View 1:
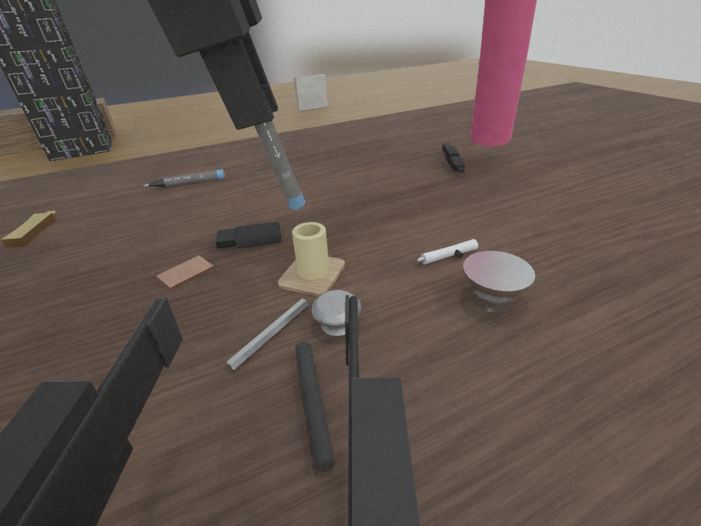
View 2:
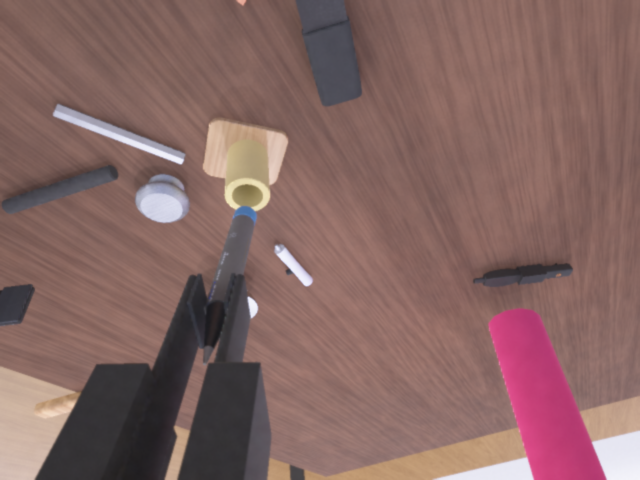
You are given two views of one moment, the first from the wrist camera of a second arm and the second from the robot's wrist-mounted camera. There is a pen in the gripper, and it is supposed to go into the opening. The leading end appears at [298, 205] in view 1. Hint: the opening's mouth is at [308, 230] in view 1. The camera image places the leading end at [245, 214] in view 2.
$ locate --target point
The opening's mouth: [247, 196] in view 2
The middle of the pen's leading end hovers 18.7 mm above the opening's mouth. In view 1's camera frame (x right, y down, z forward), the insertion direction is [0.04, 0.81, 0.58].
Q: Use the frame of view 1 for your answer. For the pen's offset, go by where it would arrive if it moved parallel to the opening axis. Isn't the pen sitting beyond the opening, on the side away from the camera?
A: Yes
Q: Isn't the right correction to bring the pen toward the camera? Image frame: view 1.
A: Yes
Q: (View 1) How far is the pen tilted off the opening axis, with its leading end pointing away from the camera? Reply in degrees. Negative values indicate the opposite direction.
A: 4
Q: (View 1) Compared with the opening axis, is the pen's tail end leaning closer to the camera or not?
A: yes
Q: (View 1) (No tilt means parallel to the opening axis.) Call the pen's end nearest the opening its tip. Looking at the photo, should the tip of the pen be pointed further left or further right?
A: It should be pointed further left.
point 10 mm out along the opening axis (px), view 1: [307, 217]
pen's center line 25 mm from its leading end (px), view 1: [284, 172]
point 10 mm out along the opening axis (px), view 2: [247, 209]
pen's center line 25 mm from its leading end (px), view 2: [237, 244]
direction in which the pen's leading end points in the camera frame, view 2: [0.00, -0.58, 0.82]
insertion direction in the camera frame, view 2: [-0.11, -0.74, 0.67]
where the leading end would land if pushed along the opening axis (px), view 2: [246, 188]
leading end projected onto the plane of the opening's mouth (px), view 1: [301, 230]
